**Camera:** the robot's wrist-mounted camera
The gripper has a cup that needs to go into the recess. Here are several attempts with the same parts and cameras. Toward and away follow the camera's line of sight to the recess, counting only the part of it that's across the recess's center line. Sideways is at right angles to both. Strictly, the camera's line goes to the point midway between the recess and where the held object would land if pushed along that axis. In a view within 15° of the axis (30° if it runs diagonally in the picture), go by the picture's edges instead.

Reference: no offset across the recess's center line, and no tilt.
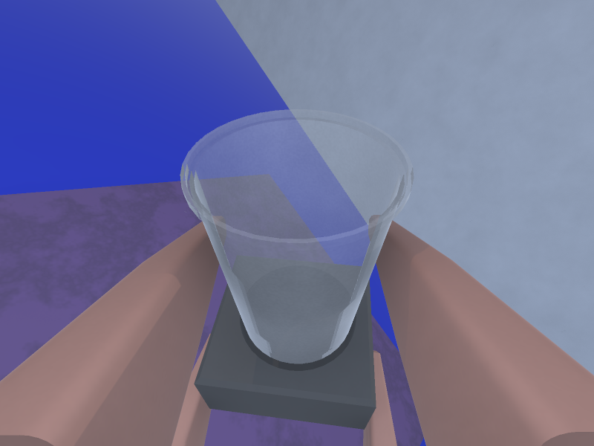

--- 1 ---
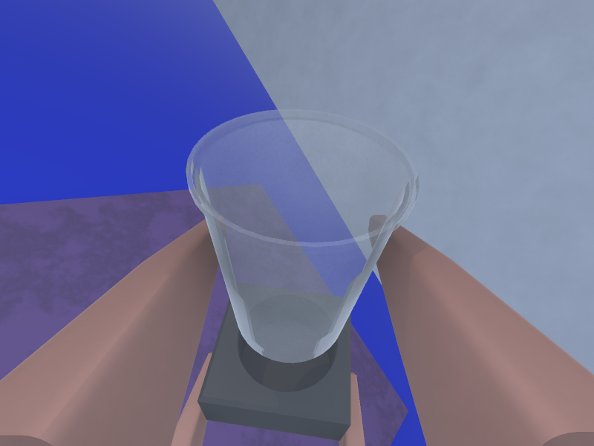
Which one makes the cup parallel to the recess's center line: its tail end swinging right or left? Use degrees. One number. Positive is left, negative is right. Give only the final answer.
0
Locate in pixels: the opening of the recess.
x=287, y=337
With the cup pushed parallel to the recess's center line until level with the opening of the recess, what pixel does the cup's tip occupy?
x=287, y=340
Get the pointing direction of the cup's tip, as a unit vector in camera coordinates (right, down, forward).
[-0.06, 0.71, 0.70]

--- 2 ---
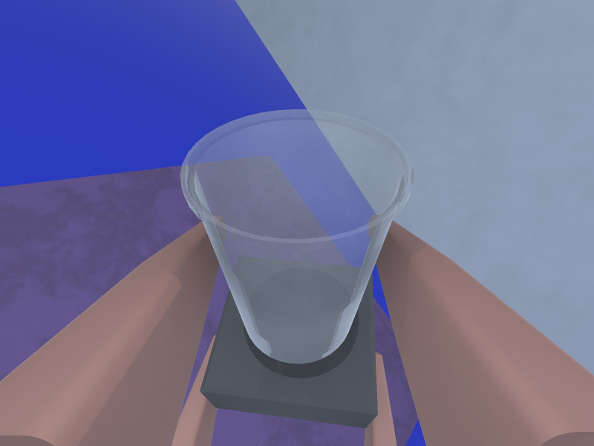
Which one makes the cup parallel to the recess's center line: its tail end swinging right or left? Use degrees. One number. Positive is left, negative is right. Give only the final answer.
0
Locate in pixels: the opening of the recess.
x=300, y=316
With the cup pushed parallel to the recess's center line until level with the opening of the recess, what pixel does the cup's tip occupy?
x=297, y=313
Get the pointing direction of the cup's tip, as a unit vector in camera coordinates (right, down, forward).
[0.01, 0.72, 0.70]

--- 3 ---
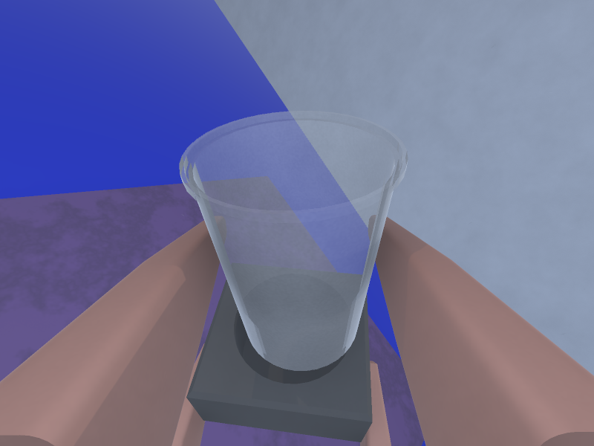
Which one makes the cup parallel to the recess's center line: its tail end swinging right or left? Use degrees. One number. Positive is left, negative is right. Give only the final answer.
-2
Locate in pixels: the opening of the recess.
x=293, y=321
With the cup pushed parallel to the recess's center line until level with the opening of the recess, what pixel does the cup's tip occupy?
x=301, y=321
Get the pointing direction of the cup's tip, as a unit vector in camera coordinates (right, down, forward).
[0.04, 0.79, 0.62]

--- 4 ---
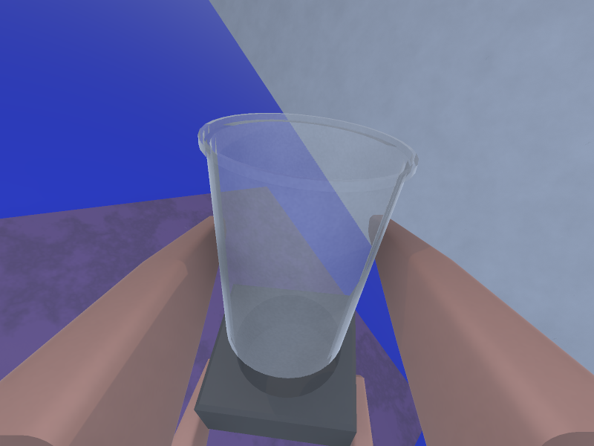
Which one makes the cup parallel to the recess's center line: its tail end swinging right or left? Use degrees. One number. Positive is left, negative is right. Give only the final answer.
+7
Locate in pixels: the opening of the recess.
x=288, y=340
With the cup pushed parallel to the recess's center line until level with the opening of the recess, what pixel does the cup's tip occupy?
x=287, y=353
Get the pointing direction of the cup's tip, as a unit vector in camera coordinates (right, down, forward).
[-0.11, 0.86, 0.51]

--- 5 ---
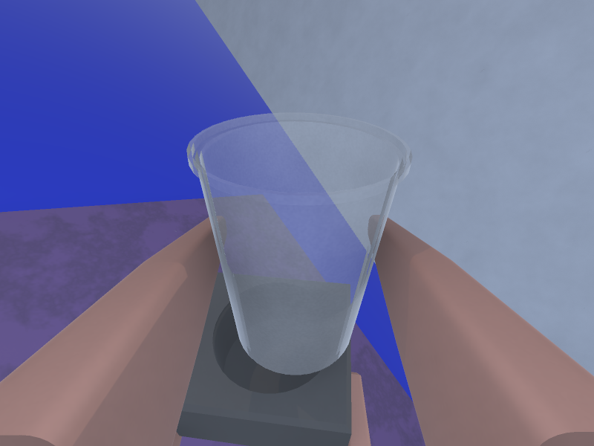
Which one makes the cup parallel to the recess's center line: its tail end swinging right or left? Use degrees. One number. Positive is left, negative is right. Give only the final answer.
+2
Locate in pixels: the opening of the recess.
x=273, y=330
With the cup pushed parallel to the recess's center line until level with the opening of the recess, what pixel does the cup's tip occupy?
x=294, y=327
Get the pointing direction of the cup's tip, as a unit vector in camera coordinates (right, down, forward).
[-0.02, 0.83, 0.56]

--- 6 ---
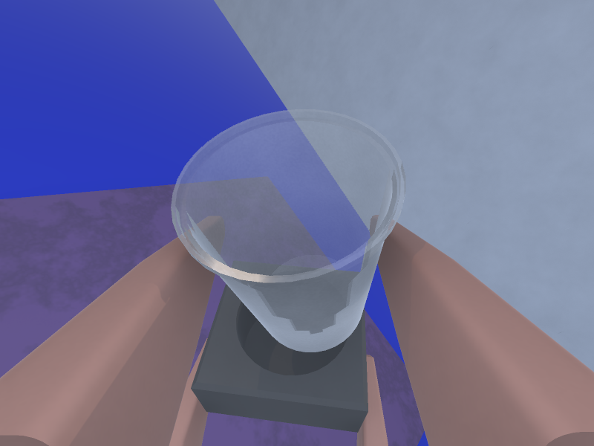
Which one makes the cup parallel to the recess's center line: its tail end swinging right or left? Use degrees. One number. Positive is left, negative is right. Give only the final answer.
-7
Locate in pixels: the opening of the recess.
x=292, y=316
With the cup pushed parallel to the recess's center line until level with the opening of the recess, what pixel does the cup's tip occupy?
x=310, y=304
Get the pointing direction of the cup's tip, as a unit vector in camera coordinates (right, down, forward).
[0.12, 0.60, 0.79]

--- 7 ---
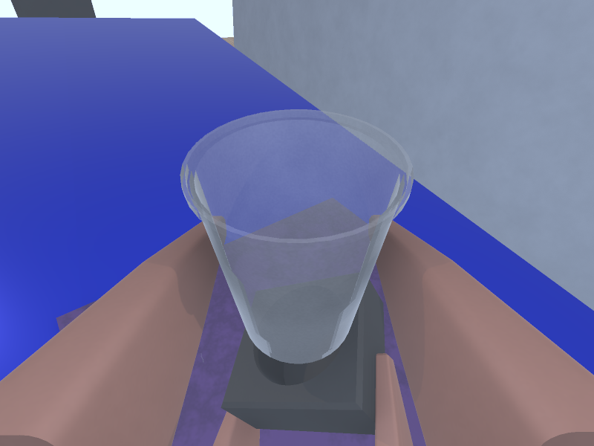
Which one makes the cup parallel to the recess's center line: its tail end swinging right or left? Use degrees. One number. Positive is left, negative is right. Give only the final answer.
+19
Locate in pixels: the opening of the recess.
x=298, y=330
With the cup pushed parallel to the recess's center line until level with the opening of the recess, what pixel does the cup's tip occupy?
x=315, y=329
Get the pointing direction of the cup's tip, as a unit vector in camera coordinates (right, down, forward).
[0.01, 0.72, 0.70]
